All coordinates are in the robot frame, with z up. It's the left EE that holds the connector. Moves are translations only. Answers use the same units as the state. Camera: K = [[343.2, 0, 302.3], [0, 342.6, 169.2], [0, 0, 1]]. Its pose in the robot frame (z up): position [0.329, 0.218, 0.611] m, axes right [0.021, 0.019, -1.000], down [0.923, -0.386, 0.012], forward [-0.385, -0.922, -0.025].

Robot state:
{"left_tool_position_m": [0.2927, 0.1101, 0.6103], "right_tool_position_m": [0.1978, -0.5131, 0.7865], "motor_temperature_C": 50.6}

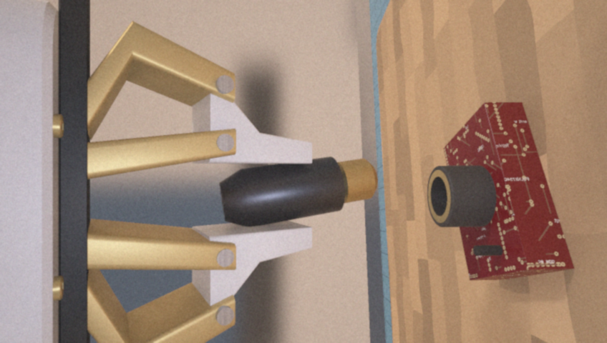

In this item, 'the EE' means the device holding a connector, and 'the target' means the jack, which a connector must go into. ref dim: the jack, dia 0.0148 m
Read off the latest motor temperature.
50.6 C

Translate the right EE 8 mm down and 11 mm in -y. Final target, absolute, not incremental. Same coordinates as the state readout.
[0.1978, -0.5241, 0.7785]
